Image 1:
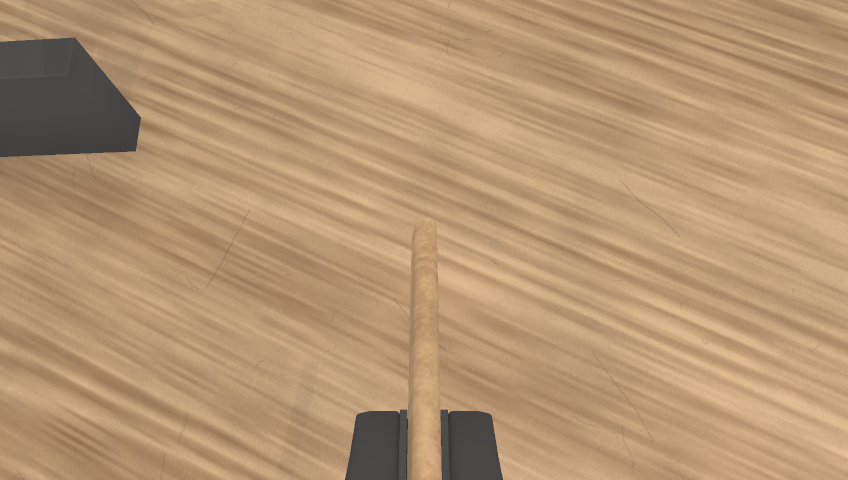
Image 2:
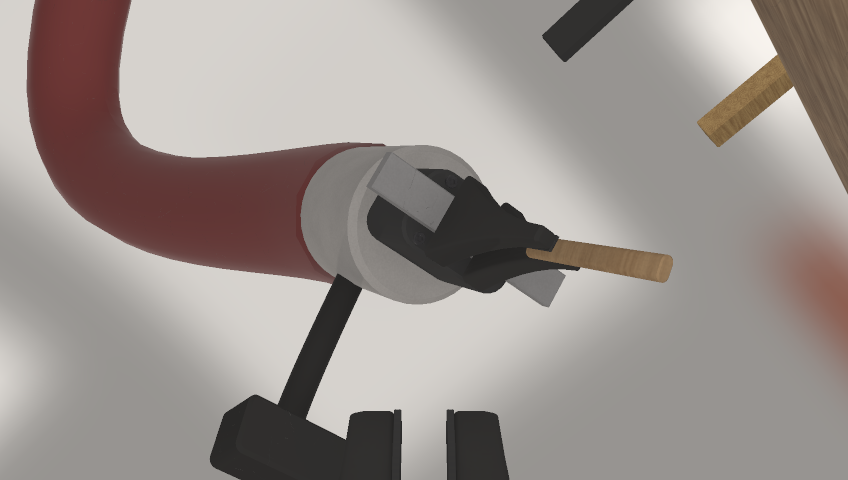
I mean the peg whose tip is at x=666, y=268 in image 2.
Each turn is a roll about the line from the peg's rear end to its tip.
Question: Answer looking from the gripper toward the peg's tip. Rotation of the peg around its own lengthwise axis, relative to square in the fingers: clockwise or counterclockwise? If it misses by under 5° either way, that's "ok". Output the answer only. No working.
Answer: Clockwise
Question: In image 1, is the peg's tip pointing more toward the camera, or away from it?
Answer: Away
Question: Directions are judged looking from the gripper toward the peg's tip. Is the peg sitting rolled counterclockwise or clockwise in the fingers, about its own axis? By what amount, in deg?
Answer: Clockwise, 11°
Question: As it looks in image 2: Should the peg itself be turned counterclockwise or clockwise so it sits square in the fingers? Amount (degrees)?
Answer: Clockwise, 11°
